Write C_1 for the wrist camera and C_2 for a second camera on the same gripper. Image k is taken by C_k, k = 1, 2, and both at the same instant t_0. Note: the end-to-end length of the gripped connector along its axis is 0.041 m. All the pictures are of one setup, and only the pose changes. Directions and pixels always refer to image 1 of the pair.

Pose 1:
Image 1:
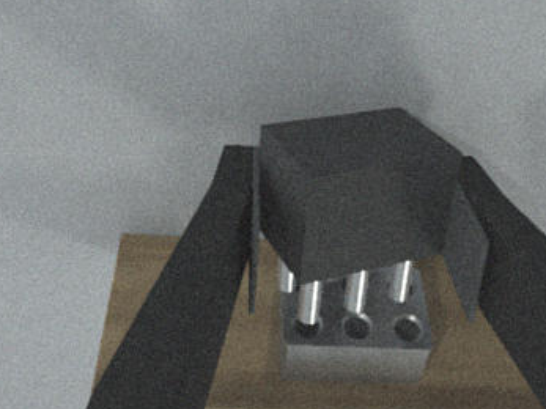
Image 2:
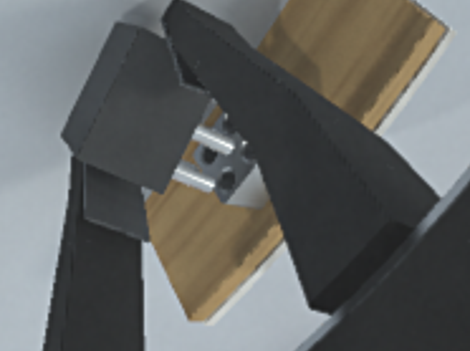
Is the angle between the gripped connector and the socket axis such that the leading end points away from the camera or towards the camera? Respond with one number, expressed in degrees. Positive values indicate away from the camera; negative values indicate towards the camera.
-17

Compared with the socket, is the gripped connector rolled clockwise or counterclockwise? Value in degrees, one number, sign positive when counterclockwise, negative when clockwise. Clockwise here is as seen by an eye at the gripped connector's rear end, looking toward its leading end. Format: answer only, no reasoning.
22

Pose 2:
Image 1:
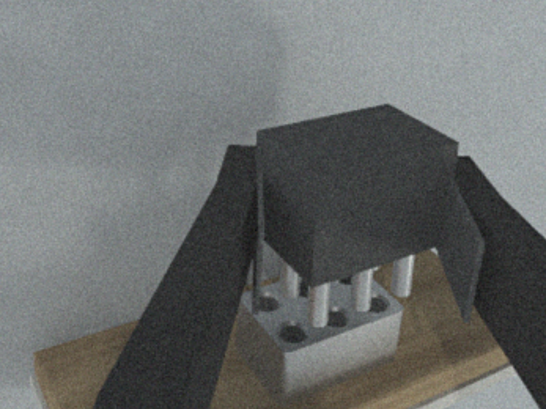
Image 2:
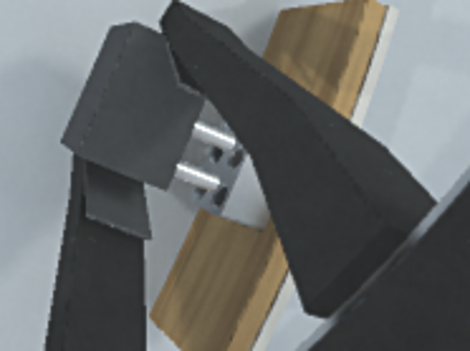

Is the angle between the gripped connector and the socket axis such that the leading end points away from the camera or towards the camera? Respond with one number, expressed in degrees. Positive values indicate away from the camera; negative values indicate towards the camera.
-1

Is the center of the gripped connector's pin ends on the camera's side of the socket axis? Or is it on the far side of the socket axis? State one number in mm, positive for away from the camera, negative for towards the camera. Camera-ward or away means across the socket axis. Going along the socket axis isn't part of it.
-2.3

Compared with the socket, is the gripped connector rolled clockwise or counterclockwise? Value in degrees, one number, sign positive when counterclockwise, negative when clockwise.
-1

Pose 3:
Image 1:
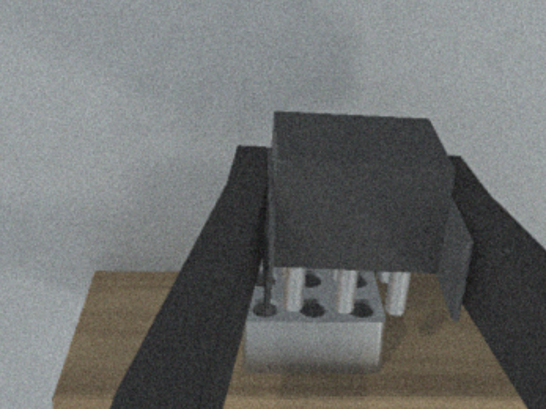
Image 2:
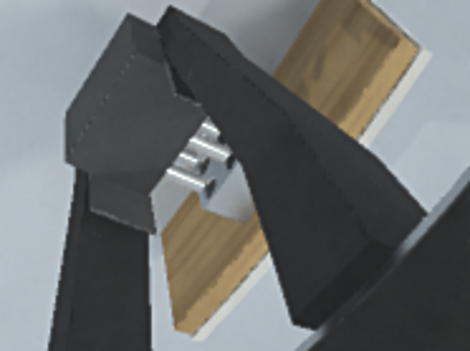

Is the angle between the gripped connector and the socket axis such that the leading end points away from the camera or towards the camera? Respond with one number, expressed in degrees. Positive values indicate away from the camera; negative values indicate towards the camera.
1

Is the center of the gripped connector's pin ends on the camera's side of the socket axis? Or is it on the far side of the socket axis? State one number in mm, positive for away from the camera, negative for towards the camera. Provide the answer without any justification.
-9.7

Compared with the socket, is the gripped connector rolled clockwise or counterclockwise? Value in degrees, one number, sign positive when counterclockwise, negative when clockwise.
0

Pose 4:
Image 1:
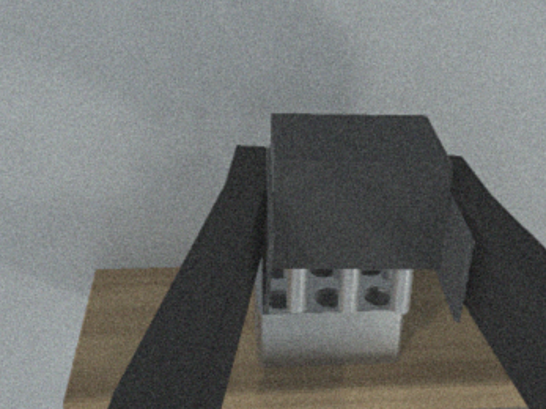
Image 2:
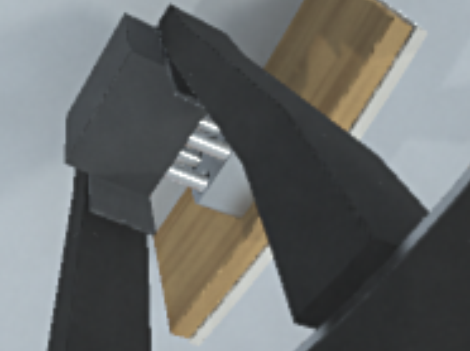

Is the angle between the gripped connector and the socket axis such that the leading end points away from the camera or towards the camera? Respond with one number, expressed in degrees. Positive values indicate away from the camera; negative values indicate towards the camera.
0

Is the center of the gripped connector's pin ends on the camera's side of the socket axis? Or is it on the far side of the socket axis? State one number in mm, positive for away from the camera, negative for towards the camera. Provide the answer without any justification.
-6.8

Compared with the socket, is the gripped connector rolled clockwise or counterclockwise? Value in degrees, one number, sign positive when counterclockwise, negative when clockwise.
-3

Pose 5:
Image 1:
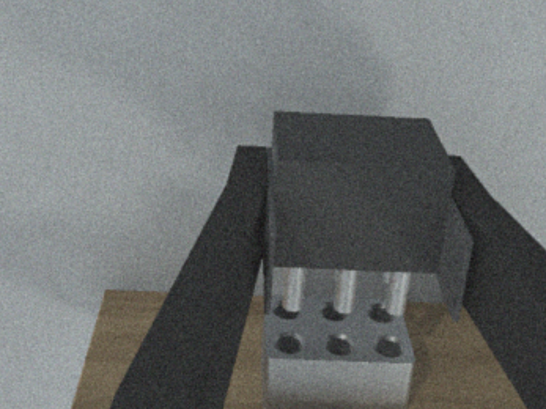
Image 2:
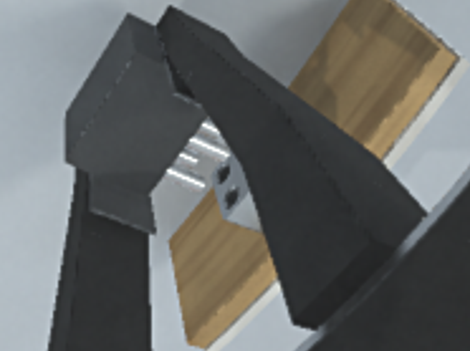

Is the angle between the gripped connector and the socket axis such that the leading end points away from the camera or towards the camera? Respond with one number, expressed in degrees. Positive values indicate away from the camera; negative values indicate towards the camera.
0

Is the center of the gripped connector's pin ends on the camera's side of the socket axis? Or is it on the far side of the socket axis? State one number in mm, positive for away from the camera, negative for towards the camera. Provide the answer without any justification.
0.0

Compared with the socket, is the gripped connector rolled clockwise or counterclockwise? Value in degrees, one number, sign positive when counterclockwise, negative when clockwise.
0

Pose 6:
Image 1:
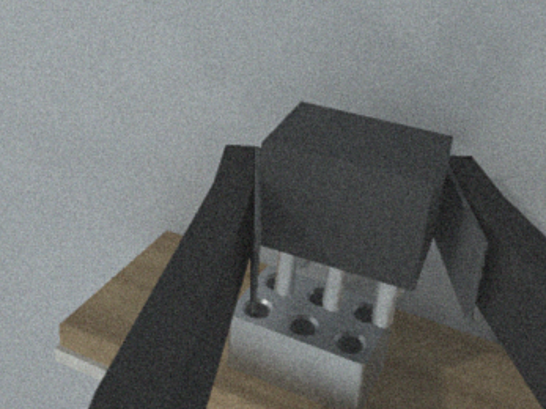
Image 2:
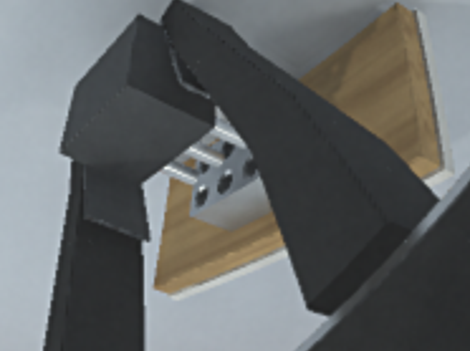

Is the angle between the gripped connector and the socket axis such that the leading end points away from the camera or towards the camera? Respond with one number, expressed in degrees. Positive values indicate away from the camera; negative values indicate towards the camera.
0

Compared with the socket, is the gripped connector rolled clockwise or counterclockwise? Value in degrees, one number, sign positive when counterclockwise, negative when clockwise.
4
